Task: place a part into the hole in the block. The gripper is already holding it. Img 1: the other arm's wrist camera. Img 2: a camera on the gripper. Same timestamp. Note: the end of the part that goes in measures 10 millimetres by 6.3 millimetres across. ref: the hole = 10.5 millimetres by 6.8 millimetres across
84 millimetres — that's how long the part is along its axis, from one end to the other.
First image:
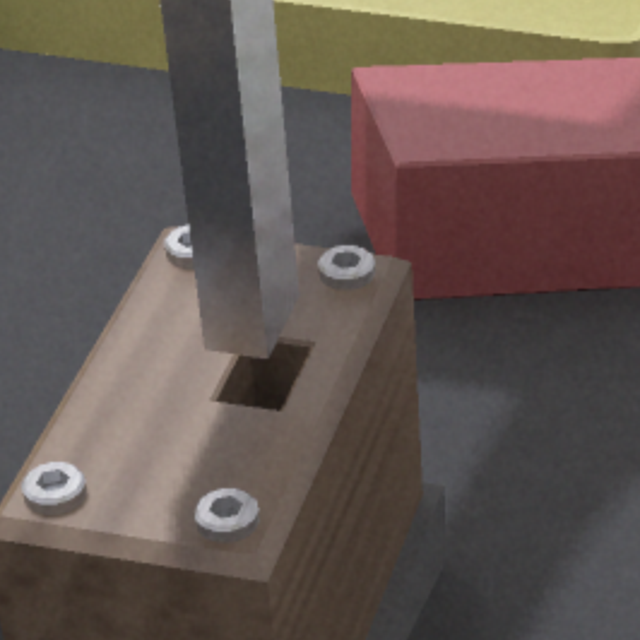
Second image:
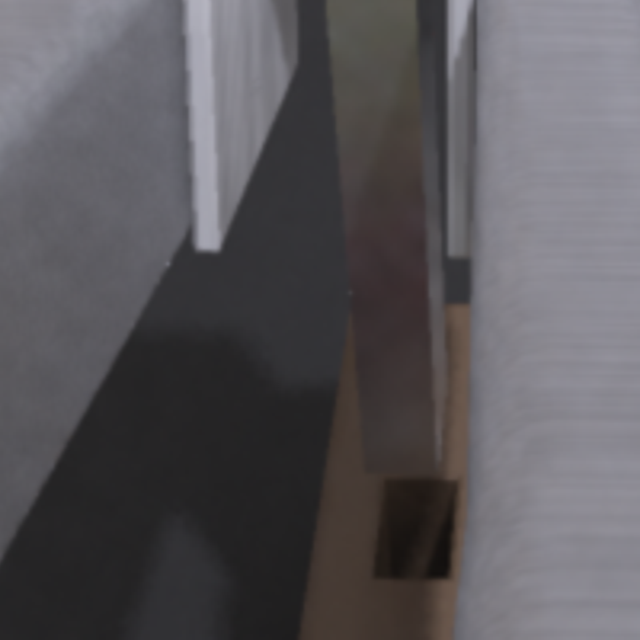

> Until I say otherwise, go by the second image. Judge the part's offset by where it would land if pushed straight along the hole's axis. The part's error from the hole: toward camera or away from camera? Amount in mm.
Away from camera, 3.6 mm.
